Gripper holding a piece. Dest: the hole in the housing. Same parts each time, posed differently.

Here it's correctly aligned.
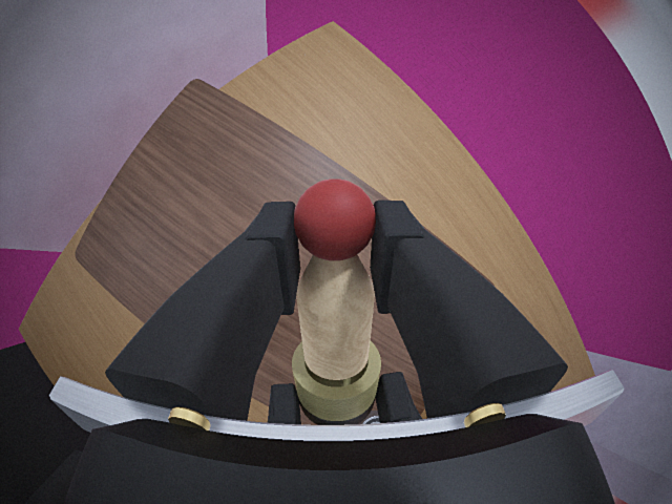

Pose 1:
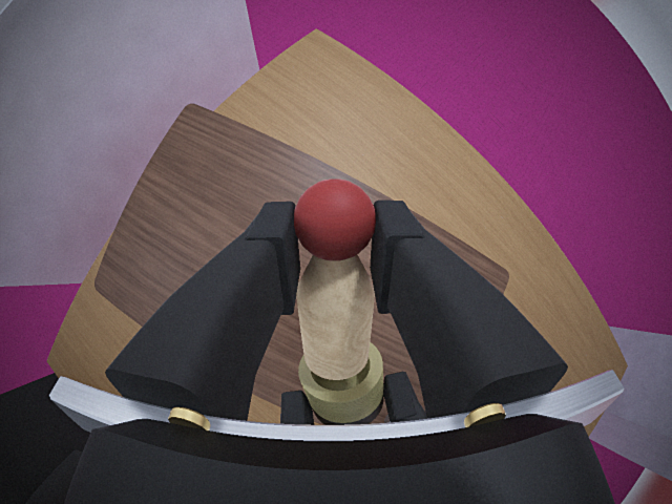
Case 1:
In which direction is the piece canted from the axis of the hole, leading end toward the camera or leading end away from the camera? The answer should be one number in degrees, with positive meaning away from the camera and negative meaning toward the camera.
2
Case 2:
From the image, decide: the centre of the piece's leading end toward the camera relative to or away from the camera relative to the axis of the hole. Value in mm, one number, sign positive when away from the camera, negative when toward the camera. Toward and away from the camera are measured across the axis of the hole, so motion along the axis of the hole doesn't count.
-2.3

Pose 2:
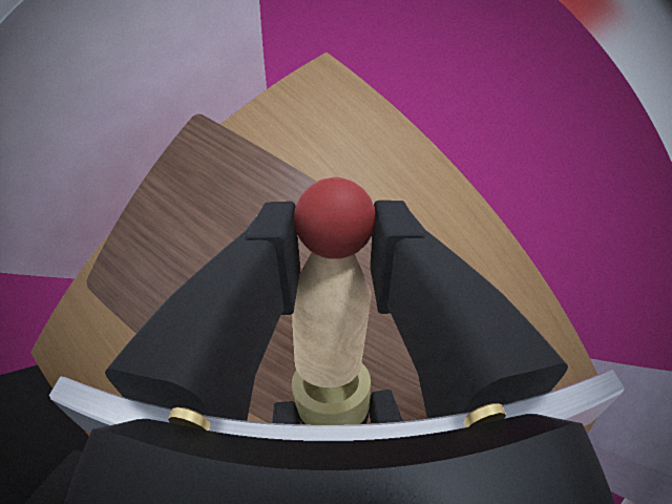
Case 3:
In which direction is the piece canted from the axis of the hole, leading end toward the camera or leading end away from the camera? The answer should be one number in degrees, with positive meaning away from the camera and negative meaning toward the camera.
0
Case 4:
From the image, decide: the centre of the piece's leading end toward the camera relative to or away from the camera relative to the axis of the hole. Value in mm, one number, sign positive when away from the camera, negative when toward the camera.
-9.6

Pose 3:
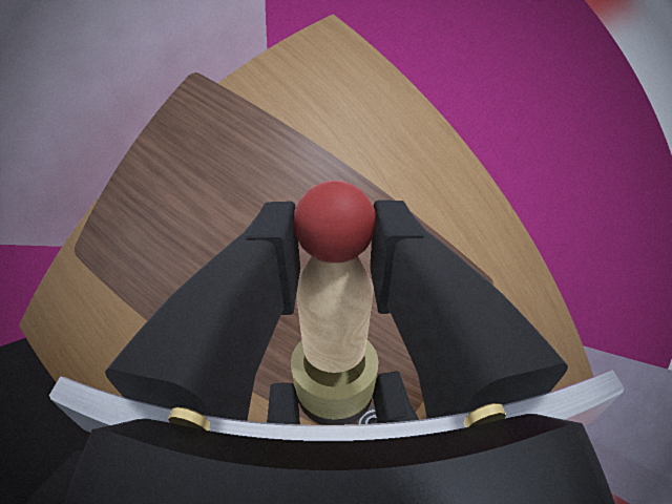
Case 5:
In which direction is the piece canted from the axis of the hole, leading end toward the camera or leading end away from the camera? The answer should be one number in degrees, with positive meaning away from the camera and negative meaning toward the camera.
3
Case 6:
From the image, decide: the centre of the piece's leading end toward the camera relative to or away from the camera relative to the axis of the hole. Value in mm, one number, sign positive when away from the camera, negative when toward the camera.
3.3

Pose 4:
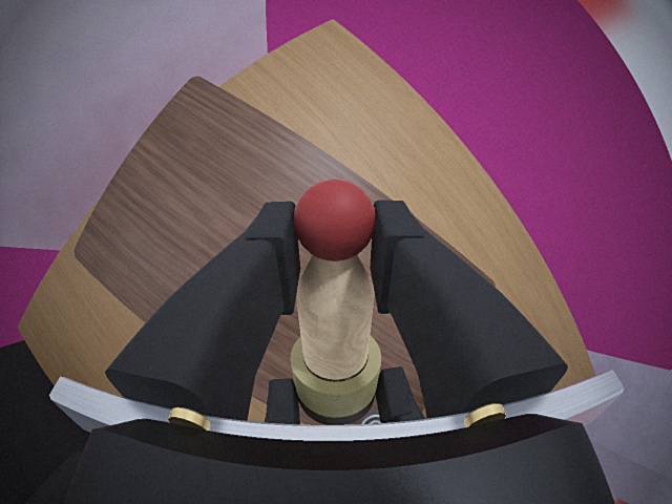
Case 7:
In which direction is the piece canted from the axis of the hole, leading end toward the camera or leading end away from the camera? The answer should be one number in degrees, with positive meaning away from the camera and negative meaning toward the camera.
0
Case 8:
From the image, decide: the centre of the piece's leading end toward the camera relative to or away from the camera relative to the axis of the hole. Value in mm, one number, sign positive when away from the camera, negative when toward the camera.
0.0
